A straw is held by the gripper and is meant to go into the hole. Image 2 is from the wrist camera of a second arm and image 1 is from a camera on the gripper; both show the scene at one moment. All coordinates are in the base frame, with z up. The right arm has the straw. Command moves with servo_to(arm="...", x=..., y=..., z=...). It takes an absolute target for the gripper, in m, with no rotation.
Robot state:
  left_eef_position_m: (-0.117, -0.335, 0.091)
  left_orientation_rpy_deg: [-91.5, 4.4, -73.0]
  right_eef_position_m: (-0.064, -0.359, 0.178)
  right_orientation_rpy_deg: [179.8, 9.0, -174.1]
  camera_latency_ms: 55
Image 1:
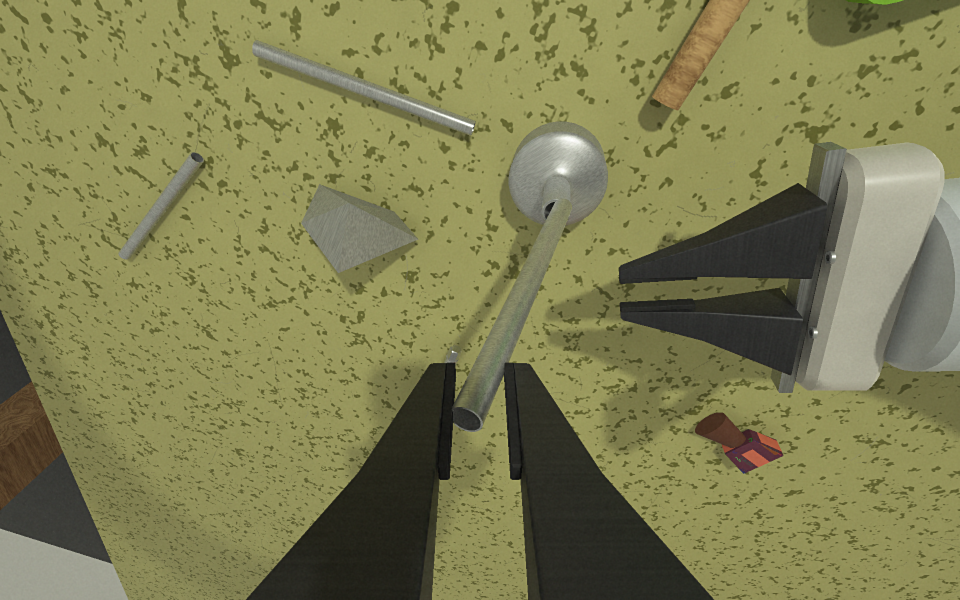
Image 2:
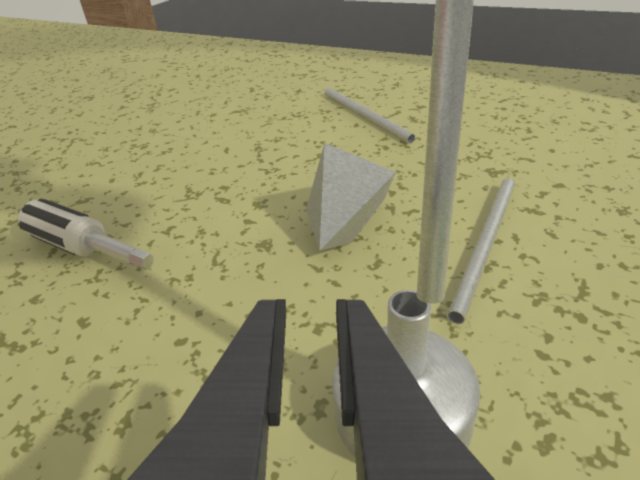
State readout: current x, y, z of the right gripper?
(-0.064, -0.359, 0.178)
